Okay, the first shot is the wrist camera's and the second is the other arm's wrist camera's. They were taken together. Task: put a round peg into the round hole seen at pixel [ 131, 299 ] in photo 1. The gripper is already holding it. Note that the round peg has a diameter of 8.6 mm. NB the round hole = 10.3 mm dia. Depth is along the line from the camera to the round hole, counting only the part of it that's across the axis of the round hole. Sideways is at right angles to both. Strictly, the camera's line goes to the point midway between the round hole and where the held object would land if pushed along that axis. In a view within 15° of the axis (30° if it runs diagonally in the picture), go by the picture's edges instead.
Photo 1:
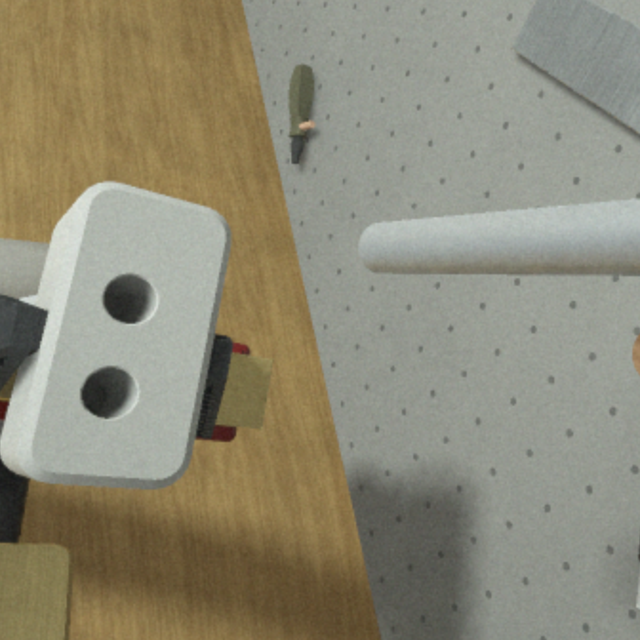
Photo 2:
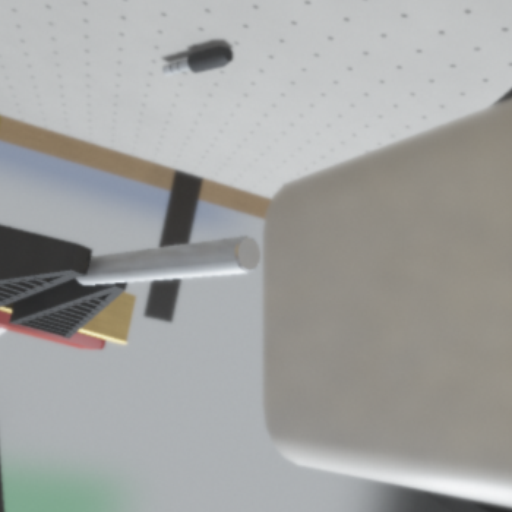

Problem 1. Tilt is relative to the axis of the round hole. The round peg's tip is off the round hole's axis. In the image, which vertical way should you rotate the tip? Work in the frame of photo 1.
Down
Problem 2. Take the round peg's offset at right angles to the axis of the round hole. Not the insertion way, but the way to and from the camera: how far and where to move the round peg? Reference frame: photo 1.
23 mm closer to the camera
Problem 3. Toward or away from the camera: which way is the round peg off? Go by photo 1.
Away from the camera
